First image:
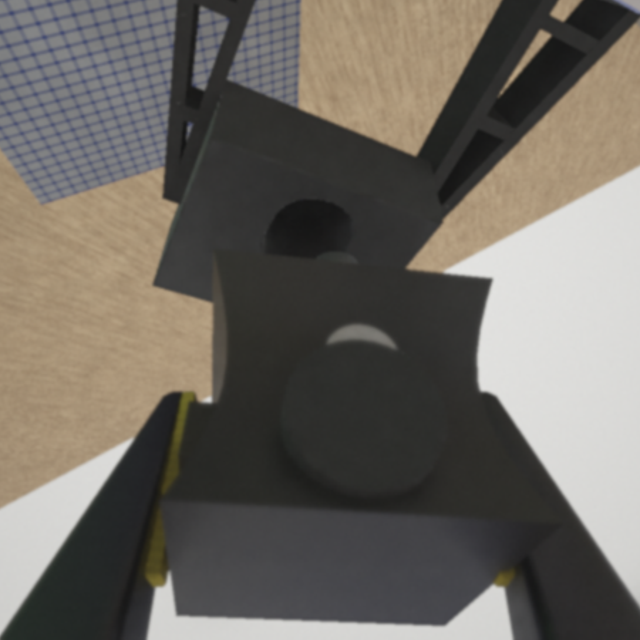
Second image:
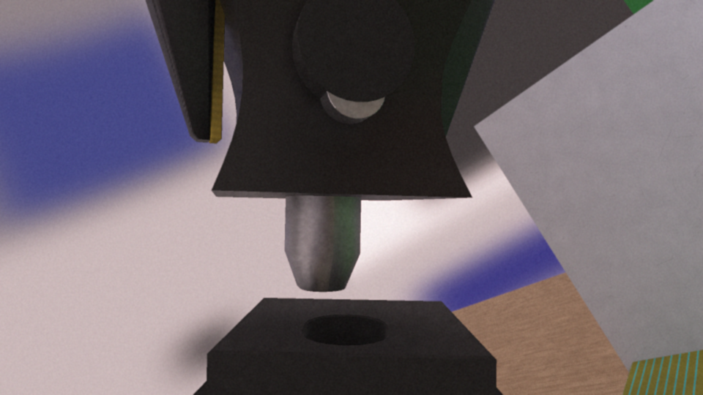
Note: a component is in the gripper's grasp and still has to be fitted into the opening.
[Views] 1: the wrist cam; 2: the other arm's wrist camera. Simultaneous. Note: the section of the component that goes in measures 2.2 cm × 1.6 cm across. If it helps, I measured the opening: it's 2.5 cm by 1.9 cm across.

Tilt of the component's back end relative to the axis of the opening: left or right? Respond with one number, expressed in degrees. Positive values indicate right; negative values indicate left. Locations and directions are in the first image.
0.0
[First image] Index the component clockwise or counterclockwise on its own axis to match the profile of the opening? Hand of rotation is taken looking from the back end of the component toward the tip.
Clockwise
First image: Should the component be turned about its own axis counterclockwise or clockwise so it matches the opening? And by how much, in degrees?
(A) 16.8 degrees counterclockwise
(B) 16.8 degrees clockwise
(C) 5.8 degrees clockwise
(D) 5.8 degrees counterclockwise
B
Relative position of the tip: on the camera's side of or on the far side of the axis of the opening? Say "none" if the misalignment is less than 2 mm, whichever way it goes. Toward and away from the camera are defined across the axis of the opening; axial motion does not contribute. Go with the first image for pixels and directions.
none
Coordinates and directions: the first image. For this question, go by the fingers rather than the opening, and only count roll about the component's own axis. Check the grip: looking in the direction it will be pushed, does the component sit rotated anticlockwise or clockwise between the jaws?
It sits rotated clockwise between the jaws.
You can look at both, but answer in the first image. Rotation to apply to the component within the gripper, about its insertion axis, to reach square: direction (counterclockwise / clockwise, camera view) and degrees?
counterclockwise, 8.5°
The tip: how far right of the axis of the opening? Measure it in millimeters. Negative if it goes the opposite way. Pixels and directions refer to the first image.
6.2
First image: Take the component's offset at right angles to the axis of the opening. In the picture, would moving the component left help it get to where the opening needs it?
Yes
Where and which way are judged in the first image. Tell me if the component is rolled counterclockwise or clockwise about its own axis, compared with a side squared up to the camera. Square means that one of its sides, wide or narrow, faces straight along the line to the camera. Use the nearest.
Clockwise
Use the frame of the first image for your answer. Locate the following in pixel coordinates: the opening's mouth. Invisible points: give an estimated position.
(307, 239)
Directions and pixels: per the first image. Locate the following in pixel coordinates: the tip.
(333, 273)
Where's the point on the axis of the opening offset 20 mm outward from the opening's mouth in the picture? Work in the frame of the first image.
(304, 306)
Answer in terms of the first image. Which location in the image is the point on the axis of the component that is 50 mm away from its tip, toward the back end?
(335, 508)
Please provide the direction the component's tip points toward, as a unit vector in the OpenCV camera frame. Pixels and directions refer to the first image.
[0.00, -0.68, 0.73]
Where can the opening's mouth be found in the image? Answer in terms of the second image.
(345, 327)
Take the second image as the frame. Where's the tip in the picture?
(320, 286)
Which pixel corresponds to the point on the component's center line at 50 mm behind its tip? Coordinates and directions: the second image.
(325, 69)
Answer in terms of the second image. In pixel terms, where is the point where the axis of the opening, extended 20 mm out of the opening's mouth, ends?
(347, 241)
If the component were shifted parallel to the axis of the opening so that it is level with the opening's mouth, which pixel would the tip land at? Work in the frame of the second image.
(319, 329)
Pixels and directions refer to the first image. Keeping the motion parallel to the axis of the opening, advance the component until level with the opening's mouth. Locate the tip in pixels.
(333, 242)
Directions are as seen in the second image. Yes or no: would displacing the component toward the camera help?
No
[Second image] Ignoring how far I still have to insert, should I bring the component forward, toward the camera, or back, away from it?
I should bring it back.
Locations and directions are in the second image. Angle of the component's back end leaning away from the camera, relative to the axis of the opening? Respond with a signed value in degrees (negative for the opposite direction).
0.0
